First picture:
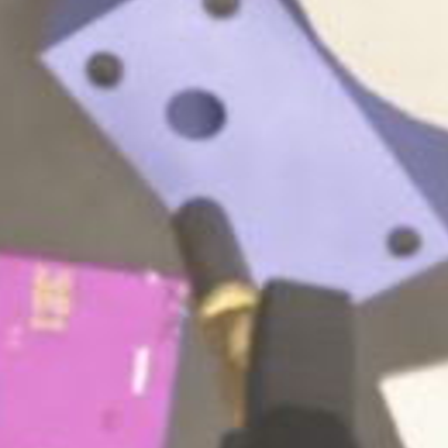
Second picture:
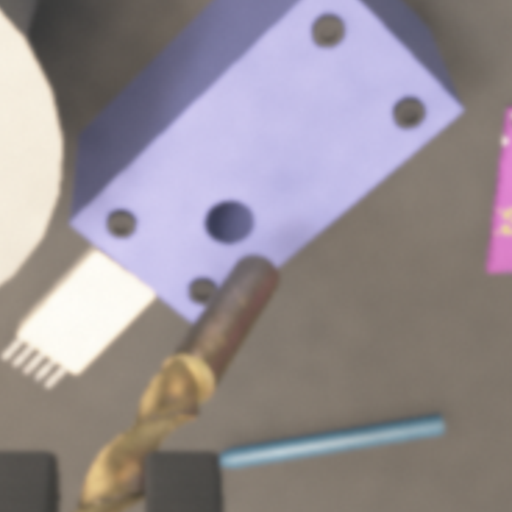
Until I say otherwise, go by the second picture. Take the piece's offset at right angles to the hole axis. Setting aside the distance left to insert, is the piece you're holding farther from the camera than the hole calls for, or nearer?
Nearer

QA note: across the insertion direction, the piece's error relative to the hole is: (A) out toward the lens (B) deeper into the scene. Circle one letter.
A

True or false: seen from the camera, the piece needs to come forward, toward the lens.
False

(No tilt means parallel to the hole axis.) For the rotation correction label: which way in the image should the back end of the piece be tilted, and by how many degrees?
Right, 18°

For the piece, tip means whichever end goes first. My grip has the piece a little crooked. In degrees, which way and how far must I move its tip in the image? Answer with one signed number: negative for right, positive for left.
18°

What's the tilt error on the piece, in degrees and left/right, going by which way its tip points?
18° right

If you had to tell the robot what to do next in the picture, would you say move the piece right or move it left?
I'd say move it left.

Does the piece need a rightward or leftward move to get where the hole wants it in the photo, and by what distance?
Leftward, 3.2 mm

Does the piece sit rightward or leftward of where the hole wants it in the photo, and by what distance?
Rightward, 3.2 mm

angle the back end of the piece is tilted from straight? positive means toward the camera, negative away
+10°
